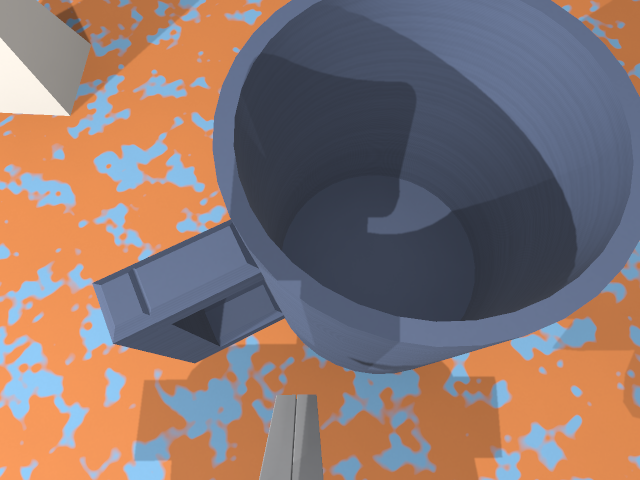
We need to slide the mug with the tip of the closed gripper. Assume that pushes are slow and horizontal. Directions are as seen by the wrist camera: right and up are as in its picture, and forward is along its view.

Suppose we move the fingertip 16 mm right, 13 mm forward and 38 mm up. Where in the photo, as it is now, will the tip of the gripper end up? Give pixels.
(363, 247)

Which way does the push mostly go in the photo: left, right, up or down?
up

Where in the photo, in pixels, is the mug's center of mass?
(369, 237)

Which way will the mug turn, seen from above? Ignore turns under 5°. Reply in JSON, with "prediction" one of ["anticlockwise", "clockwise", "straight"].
{"prediction": "straight"}
